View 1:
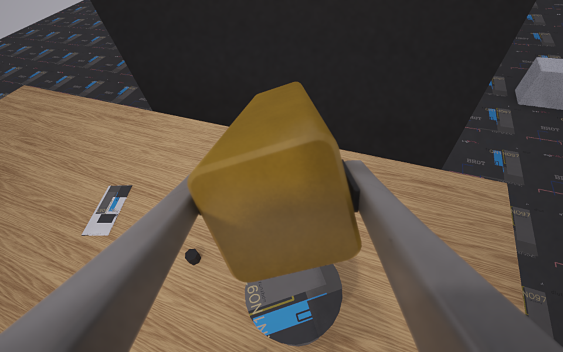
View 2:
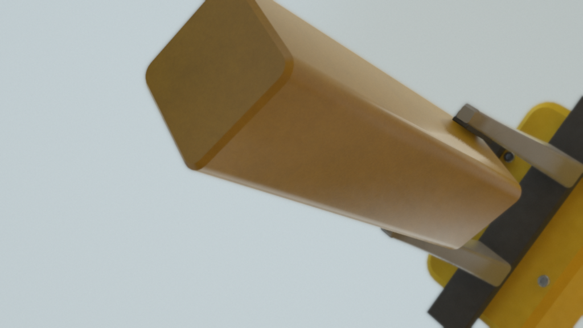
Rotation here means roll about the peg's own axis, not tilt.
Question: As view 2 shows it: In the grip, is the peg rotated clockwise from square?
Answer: yes
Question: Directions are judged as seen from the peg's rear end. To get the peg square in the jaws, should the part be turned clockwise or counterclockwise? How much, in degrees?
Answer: clockwise, 16°
